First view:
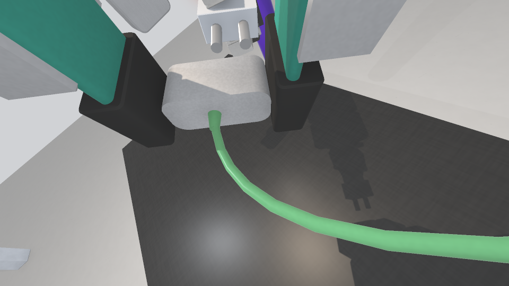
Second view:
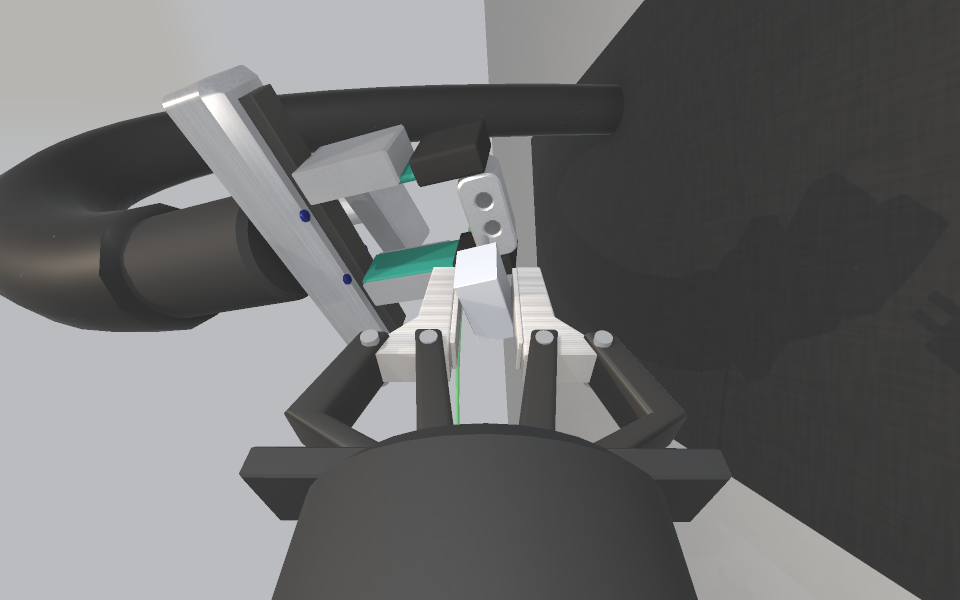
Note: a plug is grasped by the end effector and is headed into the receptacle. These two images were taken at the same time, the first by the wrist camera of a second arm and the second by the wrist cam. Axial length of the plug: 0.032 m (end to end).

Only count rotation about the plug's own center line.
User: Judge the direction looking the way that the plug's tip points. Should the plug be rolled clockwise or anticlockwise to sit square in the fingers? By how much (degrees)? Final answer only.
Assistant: 16° clockwise
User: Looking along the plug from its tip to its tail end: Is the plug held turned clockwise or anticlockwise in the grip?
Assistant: clockwise
